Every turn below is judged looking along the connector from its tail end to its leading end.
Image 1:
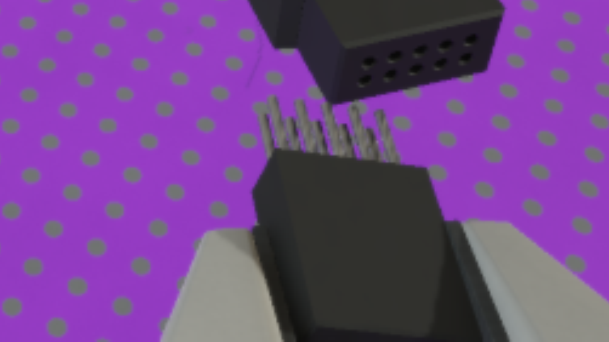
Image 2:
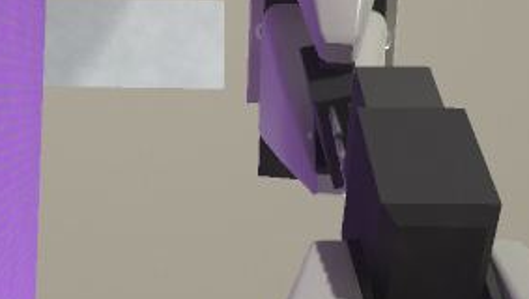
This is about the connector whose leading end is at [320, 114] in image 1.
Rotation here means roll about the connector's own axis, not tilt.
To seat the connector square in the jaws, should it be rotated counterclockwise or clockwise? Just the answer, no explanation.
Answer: Counterclockwise
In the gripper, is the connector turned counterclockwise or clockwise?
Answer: Clockwise
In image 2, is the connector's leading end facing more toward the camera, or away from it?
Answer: Toward
